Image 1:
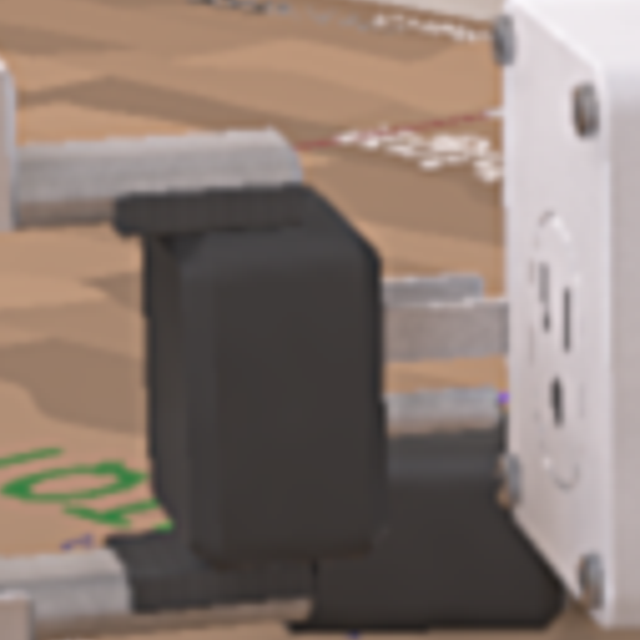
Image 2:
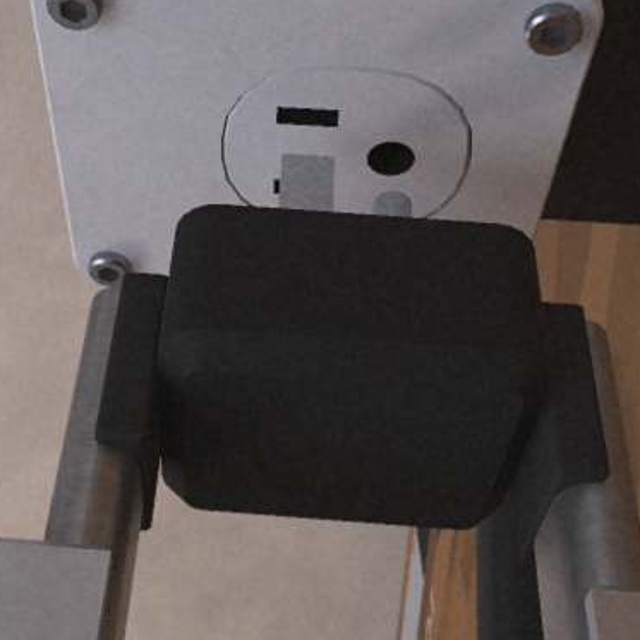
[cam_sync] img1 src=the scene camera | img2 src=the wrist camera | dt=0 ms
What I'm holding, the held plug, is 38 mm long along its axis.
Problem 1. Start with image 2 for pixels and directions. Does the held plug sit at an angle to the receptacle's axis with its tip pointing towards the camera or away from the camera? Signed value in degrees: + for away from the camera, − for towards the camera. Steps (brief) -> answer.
If it were straight, the held plug would be seen about 47° from end-on
It's seen about 44° from end-on
Its back end leans 47 - 44 = 3° towards the camera, so its tip points away from the camera
Answer: 3
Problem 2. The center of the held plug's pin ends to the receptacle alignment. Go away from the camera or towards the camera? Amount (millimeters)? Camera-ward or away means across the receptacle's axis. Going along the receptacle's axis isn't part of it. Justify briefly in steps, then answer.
Image 2: tip at (345, 198), receptacle at (344, 156)
Image 1: tip at (496, 356), receptacle at (556, 352)
Let g be the gap along the axis, d the offset away from image 2's camera, and s the offset to the right in image 2
s ≈ 0.2 mm
In image 2 it looks 5.2 mm out along the axis: 0.7 g + 0.71 d = 5.2
In image 1 it looks 7.0 mm out along the axis: 0.98 g + 0.19 d + 0.03 s = 7.0
Solving: g = 7.1 mm, d = 0.4 mm
Answer: towards, 0.4 mm
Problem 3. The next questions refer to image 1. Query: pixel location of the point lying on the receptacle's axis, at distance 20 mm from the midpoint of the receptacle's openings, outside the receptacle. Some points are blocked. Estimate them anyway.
(384, 362)
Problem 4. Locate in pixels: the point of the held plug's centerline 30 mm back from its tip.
(236, 376)
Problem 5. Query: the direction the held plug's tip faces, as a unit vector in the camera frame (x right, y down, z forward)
[0.93, -0.08, 0.35]
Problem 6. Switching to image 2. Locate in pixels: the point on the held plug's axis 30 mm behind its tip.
(342, 393)
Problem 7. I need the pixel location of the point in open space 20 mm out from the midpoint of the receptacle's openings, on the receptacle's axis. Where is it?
(341, 276)
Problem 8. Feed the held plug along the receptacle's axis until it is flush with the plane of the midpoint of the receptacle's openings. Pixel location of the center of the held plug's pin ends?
(346, 158)
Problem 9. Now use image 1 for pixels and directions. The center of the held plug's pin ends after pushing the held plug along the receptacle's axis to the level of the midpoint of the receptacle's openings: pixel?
(556, 353)
